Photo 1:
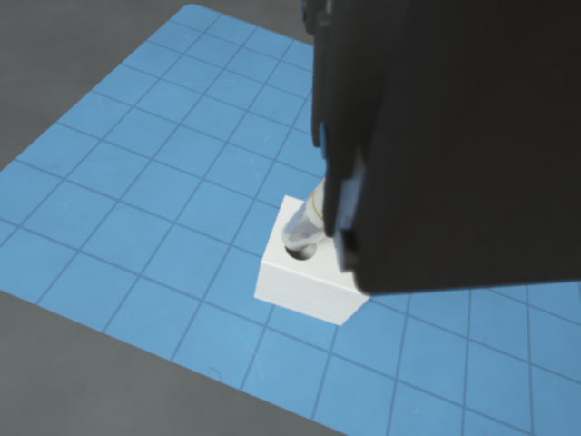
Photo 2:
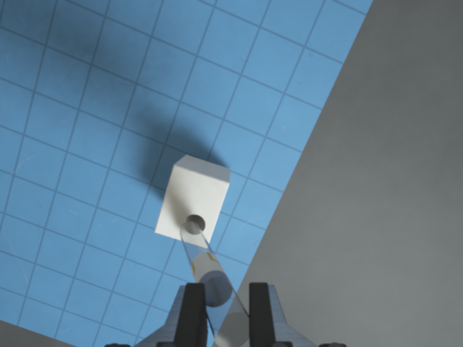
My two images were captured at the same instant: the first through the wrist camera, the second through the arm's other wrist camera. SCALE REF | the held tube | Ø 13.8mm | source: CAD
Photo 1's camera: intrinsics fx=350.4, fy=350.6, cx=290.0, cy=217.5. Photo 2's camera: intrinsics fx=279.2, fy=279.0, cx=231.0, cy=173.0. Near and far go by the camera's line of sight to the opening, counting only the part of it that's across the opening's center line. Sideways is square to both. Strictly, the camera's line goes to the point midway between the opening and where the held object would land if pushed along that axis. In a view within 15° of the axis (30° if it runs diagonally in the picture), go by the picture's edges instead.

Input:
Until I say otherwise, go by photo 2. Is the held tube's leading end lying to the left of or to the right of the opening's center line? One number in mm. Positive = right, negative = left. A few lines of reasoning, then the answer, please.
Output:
Tip at (189, 231), opening at (194, 224)
Gap along the axis ≈ 4.7 mm
Pushed straight in, it lands at (190, 228)
Its miss has a component of 2.1 px left
Scale that way ≈ 1.51 px/mm
Offset = 2.1 / 1.51 = 1.4 mm
Answer: -1.4
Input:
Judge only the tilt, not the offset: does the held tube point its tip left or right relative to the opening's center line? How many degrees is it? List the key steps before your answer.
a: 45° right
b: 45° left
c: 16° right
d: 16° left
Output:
Tip at (189, 231)
50 mm back along its center line: (206, 269)
If it were straight, that would be at (172, 274)
The difference has a component of 29.6 px right
At about 2.1 px/mm, that's 29.6 / 2.1 = 14.1 mm
Its back end leans asin(14.1 / 50) = 16° that way, so its tip points left
Answer: d
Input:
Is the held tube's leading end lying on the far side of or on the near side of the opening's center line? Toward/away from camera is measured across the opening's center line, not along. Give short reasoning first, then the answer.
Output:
Photo 2: tip at (189, 231), opening at (194, 224)
Photo 1: tip at (296, 235), opening at (300, 245)
Let g be the gap along the axis, d the offset away from photo 2's camera, and s the offset to the right in photo 2
s ≈ -1.4 mm
In photo 2 it looks 5.0 mm out along the axis: 0.4 g + 0.91 d + 0.01 s = 5.0
In photo 1 it looks 3.5 mm out along the axis: 0.49 g - 0.02 d - 0.87 s = 3.5
Solving: g = 4.8 mm, d = 3.4 mm
Answer: far side
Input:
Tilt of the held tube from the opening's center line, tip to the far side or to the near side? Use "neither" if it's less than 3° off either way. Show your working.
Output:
Tip at (189, 231)
50 mm back along its center line: (206, 269)
If it were straight, that would be at (172, 274)
The difference has a component of 13.9 px to the near side
At about 1.9 px/mm, that's 13.9 / 1.9 = 7.3 mm
Its back end leans asin(7.3 / 50) = 8° that way, so its tip points to the far side
Answer: far side
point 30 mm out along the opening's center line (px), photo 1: (315, 208)
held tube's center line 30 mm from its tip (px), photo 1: (314, 220)
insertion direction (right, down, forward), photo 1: [-0.16, 0.52, 0.84]
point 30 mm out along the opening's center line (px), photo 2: (186, 245)
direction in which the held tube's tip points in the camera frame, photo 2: [-0.30, -0.17, 0.94]
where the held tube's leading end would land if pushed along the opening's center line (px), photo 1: (294, 240)
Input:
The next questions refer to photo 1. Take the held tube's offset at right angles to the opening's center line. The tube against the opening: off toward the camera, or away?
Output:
away
